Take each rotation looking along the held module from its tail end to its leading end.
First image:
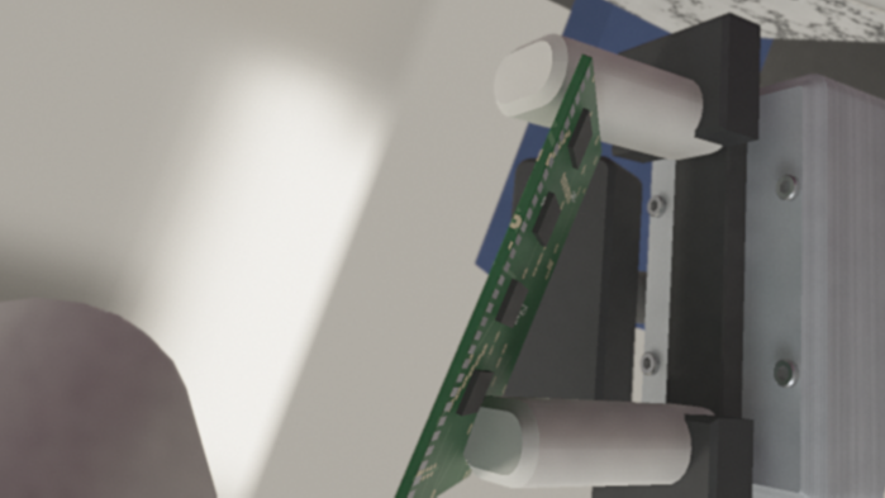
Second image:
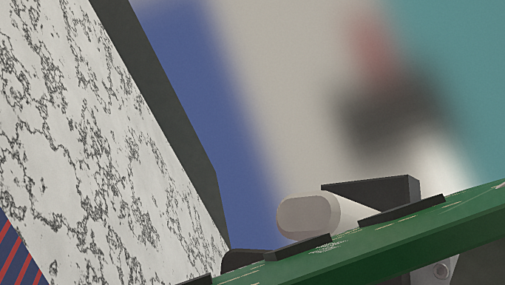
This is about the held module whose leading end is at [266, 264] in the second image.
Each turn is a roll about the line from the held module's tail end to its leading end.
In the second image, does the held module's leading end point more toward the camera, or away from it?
away

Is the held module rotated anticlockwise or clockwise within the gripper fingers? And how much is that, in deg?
18° anticlockwise
